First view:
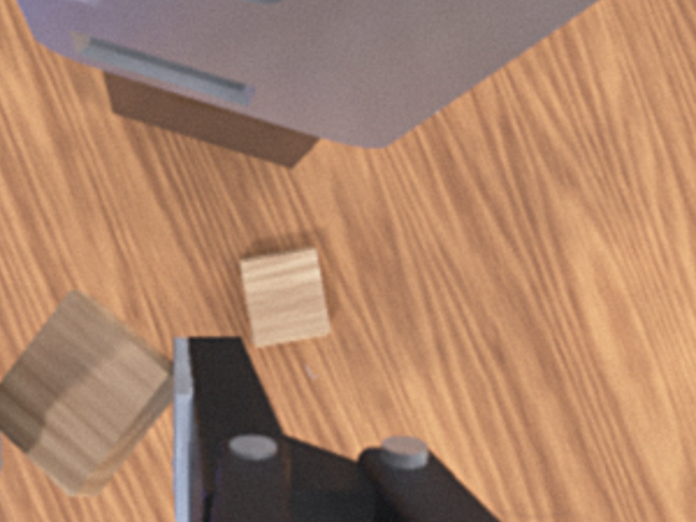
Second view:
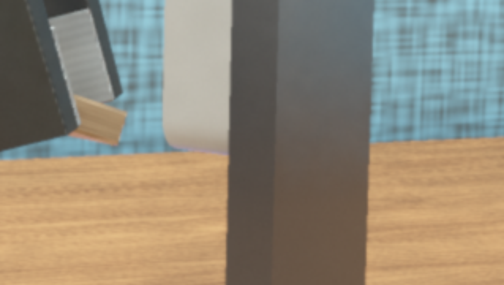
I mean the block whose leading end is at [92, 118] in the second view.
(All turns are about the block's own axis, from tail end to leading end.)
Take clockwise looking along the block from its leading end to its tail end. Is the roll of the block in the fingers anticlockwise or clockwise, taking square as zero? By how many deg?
Clockwise, 26 deg
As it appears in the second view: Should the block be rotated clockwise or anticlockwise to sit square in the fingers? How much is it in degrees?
Anticlockwise, 26 deg
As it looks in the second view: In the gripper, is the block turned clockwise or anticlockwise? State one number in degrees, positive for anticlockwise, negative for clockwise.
-26
